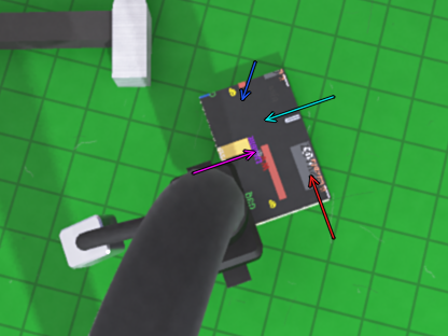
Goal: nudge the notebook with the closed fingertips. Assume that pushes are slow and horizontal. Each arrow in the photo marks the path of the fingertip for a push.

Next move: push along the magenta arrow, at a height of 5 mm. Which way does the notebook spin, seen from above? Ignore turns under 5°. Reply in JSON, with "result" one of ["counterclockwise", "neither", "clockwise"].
{"result": "neither"}
